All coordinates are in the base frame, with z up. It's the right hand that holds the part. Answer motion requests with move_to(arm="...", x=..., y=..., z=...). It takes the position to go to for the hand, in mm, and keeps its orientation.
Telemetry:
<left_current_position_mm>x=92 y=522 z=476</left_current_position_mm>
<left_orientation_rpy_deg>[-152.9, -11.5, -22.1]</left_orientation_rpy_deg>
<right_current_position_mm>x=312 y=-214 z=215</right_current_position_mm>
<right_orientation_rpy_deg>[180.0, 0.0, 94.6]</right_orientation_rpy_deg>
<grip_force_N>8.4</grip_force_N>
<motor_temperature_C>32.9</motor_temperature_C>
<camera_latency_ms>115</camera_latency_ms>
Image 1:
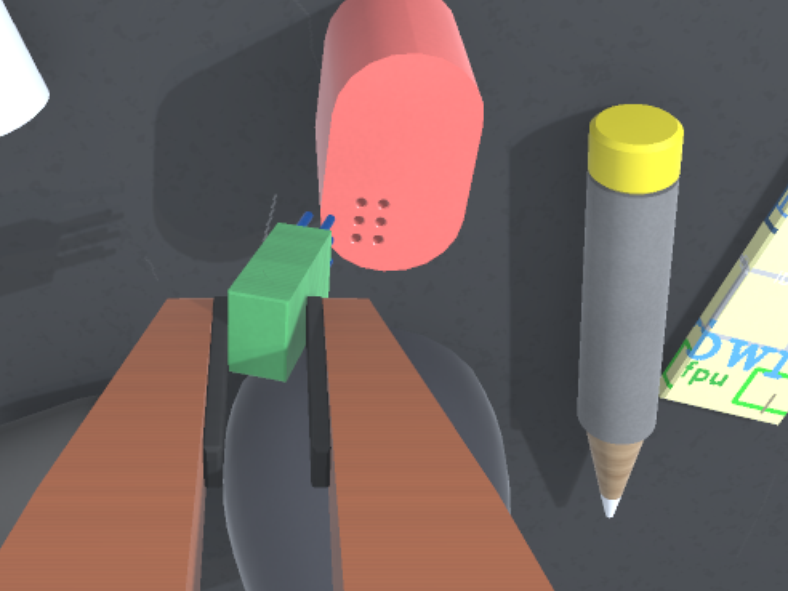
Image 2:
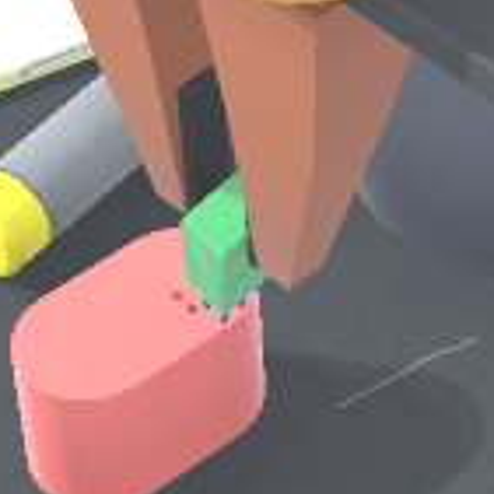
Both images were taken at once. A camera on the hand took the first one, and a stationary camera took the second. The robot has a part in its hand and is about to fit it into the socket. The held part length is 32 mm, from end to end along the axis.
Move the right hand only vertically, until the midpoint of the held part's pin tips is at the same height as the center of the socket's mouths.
move_to(arm="right", x=312, y=-214, z=209)

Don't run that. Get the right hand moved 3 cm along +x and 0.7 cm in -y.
move_to(arm="right", x=342, y=-221, z=215)

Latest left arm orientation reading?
[-152.9, -11.5, -22.1]
